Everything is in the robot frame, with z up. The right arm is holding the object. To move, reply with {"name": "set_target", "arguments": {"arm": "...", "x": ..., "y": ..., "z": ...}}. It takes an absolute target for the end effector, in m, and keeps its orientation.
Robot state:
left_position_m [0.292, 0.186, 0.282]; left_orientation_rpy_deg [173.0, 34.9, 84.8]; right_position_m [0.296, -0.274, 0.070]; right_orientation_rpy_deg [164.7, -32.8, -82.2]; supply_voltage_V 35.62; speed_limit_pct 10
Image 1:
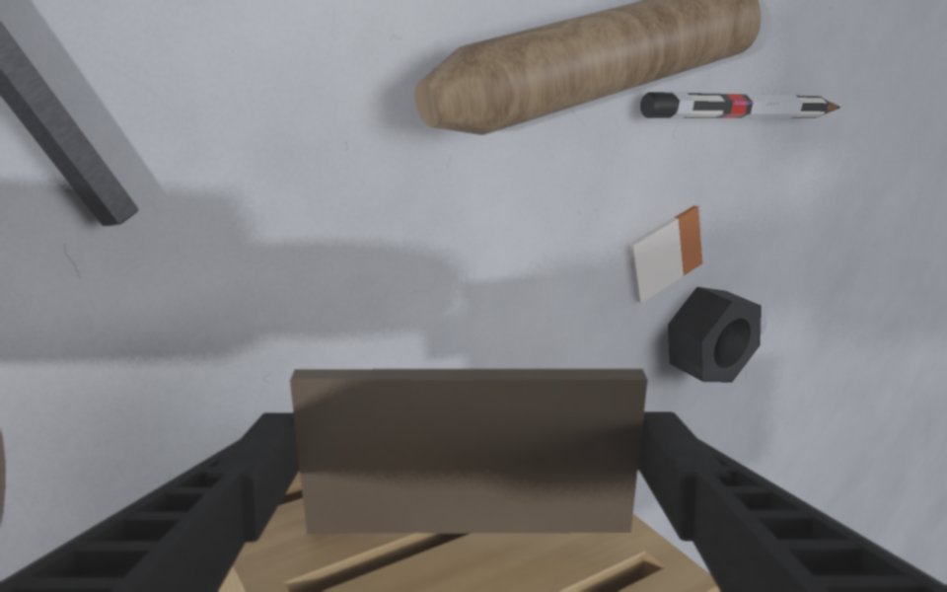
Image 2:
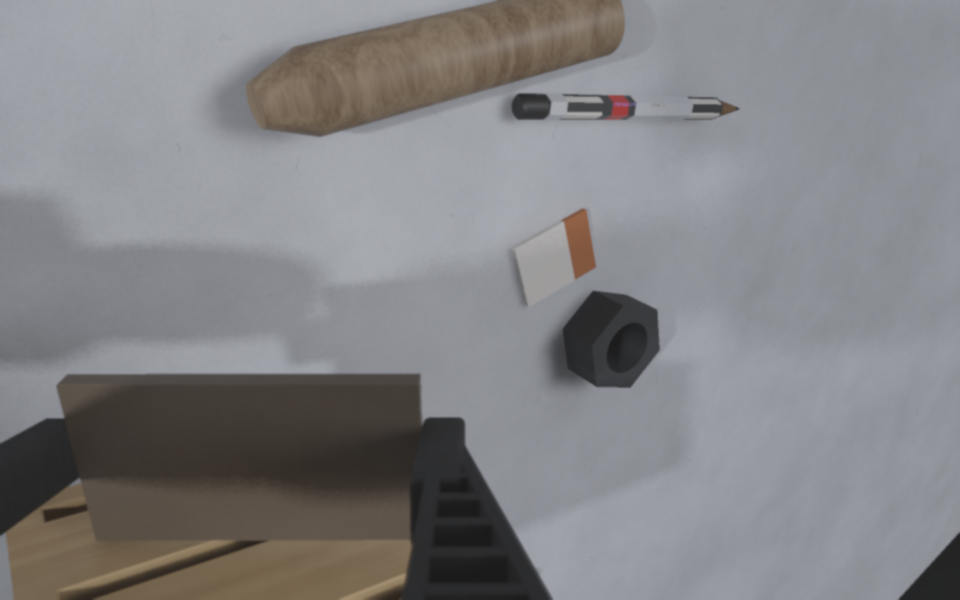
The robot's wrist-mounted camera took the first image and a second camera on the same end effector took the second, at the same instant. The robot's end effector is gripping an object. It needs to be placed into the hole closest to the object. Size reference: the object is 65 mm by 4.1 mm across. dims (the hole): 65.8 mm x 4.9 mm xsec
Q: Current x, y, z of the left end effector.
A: [0.292, 0.186, 0.282]
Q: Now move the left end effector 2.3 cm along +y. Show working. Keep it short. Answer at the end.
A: Now at [0.292, 0.186, 0.282]
Move by [0.000, 0.023, 0.000]
x: 0.292 + 0.000 = 0.292
y: 0.186 + 0.023 = 0.209
z: 0.282 + 0.000 = 0.282
=> {"name": "set_target", "arguments": {"arm": "left", "x": 0.292, "y": 0.209, "z": 0.282}}
